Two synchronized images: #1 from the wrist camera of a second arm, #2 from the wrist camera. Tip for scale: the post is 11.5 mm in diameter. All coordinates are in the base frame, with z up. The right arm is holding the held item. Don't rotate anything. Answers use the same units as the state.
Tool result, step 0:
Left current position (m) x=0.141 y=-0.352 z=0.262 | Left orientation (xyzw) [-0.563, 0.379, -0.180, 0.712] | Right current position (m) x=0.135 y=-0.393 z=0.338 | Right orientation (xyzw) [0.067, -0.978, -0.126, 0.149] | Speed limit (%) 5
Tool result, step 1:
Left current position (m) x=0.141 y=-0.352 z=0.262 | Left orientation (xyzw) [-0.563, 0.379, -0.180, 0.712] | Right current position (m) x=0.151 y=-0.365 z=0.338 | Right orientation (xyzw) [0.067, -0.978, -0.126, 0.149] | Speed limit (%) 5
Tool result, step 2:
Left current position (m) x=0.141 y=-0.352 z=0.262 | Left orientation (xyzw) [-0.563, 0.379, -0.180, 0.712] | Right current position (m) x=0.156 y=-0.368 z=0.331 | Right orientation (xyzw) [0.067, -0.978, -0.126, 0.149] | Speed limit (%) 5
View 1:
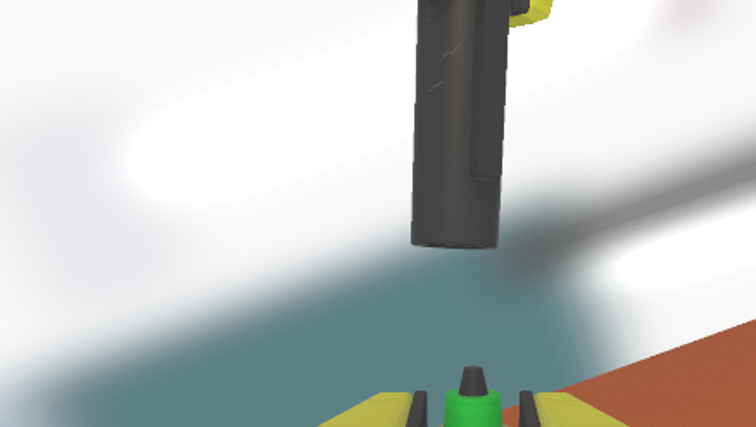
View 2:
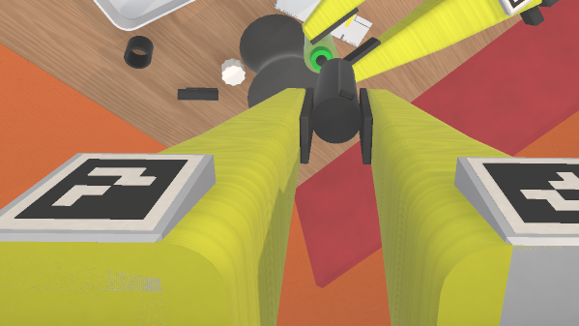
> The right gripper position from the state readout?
x=0.156 y=-0.368 z=0.331
